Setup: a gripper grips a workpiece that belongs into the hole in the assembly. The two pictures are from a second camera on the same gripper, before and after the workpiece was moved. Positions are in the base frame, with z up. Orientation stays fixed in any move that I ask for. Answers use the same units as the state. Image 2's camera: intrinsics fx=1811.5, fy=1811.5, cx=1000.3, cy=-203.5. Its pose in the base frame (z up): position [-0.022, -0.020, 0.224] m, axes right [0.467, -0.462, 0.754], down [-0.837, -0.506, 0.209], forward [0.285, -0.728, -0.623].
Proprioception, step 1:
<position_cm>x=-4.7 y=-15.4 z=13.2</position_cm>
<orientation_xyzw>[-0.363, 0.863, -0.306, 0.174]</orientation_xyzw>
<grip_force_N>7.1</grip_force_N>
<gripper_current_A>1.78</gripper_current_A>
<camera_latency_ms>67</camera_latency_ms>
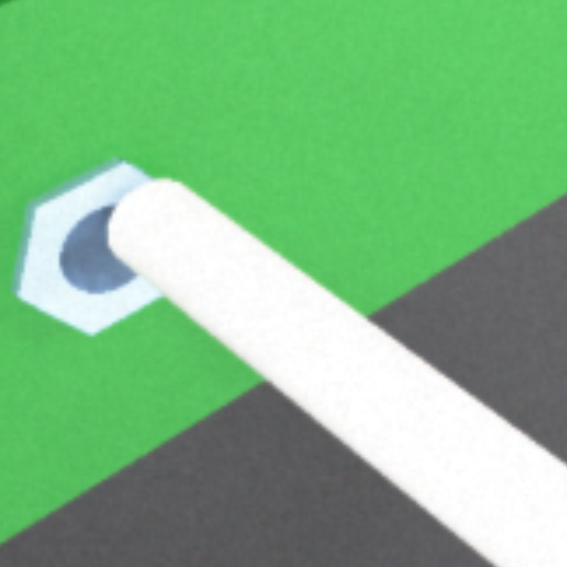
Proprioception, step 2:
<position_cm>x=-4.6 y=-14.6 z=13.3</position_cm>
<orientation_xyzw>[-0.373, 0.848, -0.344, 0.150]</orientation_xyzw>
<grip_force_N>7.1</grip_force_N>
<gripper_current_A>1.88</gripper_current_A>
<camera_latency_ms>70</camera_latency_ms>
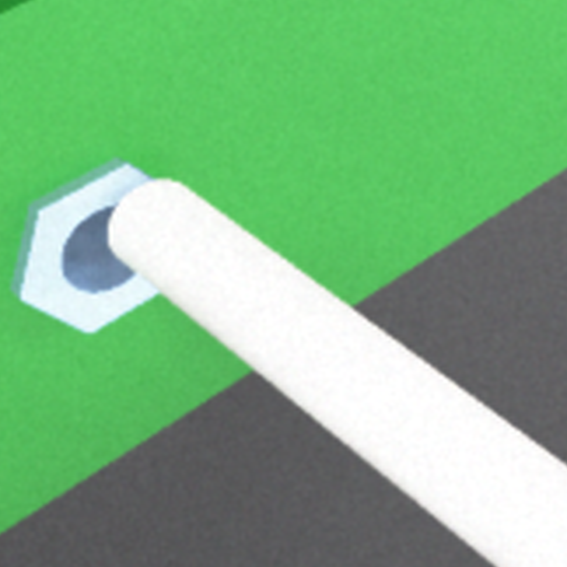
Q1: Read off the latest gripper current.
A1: 1.88 A
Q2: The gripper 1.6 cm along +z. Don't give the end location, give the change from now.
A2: x=0.0 y=0.0 z=1.6
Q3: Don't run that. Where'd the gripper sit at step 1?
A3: x=-4.7 y=-15.4 z=13.2
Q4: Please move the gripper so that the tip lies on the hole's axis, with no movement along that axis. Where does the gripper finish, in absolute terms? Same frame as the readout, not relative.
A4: x=-5.0 y=-14.4 z=13.3
